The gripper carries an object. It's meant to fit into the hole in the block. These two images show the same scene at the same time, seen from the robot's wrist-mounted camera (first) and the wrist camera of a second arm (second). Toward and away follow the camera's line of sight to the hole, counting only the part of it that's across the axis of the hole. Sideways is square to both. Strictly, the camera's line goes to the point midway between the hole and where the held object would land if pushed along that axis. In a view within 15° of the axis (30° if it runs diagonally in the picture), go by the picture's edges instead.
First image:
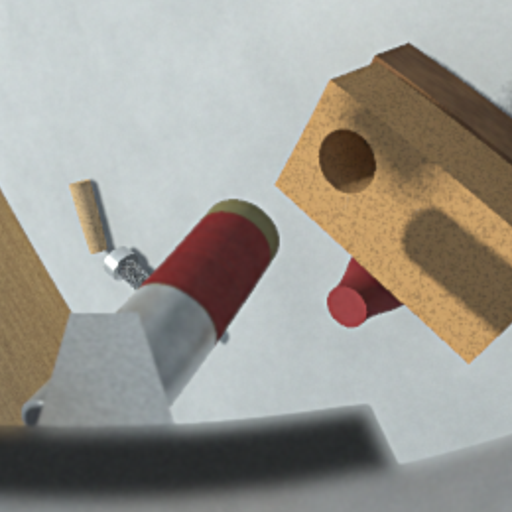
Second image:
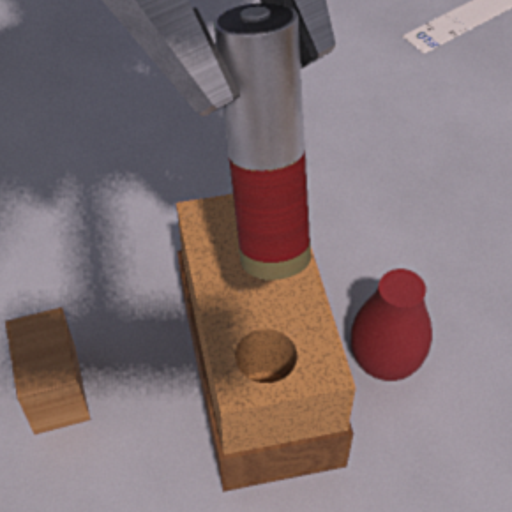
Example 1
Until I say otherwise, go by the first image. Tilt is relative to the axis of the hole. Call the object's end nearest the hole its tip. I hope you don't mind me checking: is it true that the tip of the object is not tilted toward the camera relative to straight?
Yes
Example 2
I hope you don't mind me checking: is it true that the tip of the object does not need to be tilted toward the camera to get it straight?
No
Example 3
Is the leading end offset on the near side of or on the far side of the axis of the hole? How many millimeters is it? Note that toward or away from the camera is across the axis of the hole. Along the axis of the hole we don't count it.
far side, 1.6 mm
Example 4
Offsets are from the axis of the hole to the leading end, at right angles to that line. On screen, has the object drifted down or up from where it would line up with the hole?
Down
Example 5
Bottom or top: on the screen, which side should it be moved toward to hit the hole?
top
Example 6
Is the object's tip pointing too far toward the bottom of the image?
No
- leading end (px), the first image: (242, 233)
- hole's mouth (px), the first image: (346, 161)
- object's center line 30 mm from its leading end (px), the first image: (177, 315)
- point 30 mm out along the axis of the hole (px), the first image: (283, 197)
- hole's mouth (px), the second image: (266, 355)
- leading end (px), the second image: (275, 259)
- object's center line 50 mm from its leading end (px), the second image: (260, 81)
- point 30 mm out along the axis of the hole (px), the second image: (267, 300)
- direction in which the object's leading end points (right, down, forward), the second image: [0.10, 0.79, 0.60]
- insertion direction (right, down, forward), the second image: [0.03, 0.58, 0.81]
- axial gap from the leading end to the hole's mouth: 46.0 mm
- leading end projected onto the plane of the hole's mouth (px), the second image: (273, 349)
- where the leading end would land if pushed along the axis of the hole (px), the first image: (346, 172)
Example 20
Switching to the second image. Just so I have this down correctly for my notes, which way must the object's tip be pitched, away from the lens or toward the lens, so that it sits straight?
Away
